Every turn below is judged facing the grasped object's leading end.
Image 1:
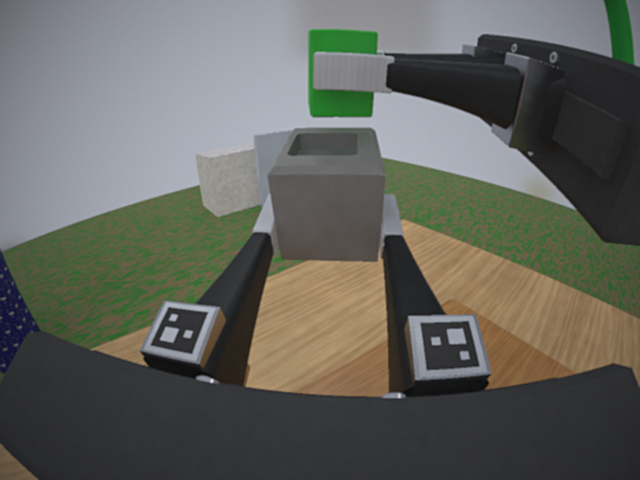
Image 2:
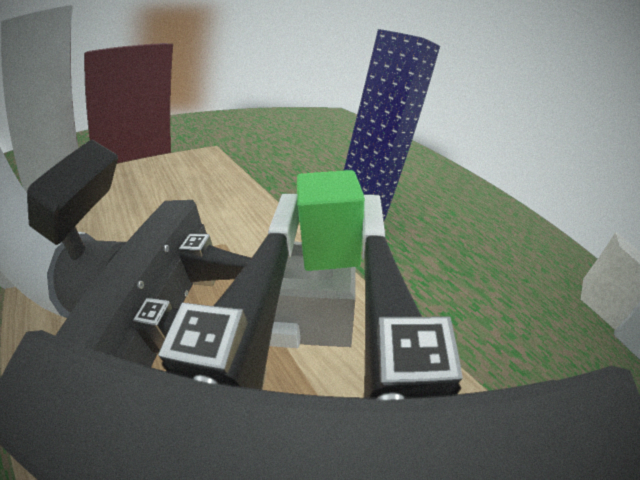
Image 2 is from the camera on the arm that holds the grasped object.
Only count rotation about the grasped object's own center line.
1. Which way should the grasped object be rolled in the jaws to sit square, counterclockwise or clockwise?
Counterclockwise
